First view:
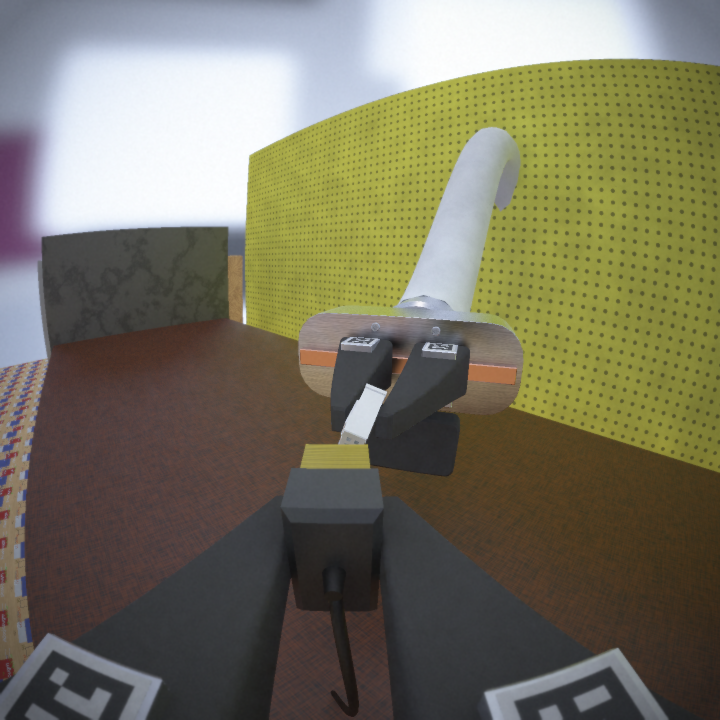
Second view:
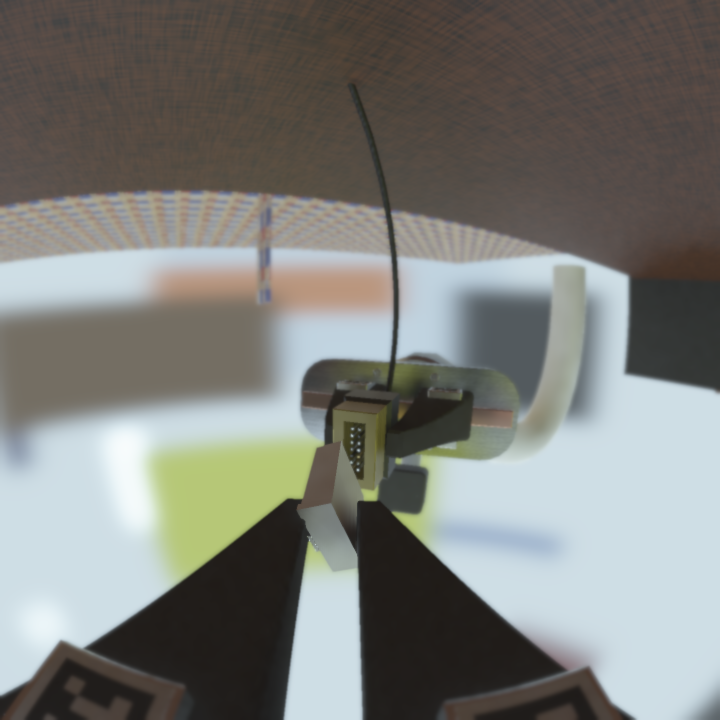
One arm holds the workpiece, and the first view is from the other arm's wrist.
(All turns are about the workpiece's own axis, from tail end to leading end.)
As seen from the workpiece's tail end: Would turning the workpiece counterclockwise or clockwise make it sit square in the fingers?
Clockwise

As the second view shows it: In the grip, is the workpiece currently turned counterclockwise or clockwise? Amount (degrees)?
Counterclockwise, 20°

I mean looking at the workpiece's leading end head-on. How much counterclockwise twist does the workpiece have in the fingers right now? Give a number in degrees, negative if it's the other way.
-20

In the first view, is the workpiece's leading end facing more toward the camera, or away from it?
Toward

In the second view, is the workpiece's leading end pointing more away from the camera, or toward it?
Away

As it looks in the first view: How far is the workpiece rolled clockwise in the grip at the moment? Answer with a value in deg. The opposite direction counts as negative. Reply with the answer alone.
20
